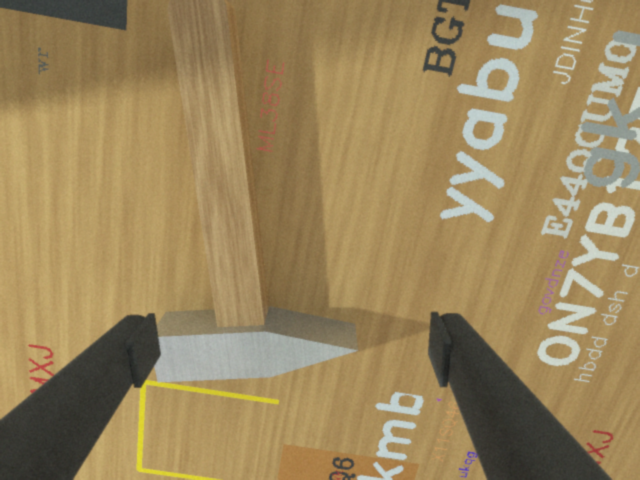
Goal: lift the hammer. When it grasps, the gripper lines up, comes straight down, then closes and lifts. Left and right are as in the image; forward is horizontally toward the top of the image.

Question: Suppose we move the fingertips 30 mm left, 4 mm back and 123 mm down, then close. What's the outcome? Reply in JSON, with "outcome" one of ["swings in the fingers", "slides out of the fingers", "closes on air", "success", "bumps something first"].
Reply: {"outcome": "swings in the fingers"}

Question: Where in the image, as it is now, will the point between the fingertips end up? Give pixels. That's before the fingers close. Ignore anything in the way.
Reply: [252, 218]

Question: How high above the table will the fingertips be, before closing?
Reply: 11 mm
